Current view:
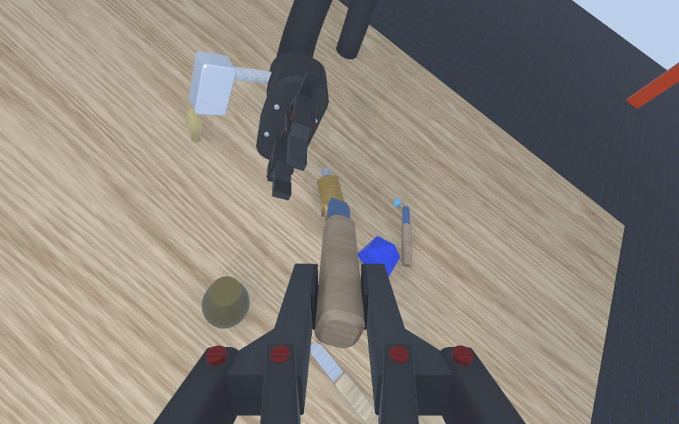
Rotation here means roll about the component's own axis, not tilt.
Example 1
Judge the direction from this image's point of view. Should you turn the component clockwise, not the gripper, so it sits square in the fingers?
no
